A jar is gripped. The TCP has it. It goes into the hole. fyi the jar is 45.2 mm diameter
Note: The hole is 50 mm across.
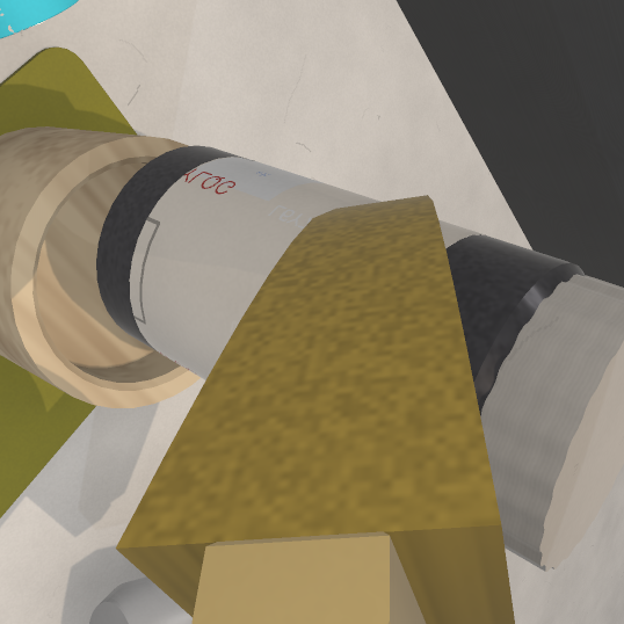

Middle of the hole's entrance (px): x=150, y=276
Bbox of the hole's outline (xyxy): [40, 163, 238, 384]
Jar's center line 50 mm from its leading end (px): x=356, y=324
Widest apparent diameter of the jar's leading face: 186 px
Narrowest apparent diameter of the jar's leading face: 141 px
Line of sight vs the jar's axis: 43 degrees
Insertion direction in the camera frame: [-0.75, -0.21, 0.63]
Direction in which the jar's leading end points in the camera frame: [-0.78, -0.34, 0.53]
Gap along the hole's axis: 4.6 mm
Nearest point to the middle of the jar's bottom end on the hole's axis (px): x=162, y=280
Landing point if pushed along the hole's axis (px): x=170, y=242
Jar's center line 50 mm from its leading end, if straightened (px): x=349, y=288
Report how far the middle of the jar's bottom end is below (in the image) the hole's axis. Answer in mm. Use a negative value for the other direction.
-8.6
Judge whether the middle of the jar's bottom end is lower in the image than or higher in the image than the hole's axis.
Higher
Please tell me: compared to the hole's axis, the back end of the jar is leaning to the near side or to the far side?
Far side
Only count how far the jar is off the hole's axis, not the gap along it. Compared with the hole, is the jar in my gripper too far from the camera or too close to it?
It's too far from the camera.
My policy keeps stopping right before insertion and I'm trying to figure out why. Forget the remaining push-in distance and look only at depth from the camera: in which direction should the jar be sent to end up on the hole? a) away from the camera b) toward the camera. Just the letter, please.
b
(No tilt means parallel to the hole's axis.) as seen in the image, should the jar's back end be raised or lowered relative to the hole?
it should be raised.
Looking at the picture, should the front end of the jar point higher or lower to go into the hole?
lower
